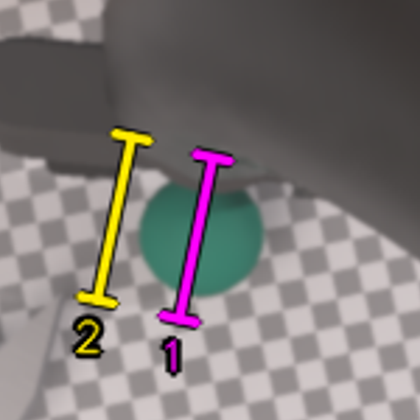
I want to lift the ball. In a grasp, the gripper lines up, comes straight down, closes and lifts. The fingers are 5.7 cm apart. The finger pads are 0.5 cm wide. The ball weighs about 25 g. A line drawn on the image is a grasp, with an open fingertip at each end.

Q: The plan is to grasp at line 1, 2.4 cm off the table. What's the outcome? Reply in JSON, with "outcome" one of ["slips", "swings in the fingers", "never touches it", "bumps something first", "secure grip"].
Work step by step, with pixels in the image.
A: Open fingertips: (179, 319) and (212, 157)
Way in: clear.
The fingers overlap it by 1.9 cm from their tips.
Width at the pads: 4.2 cm
Once gripped, the pads press on it about 10° from head-on.
Weight: about 25 g
Center of mass: (201, 234), 0.1 cm horizontally from the middle of where it's gripped
The pads can hold that.
Answer: {"outcome": "secure grip"}
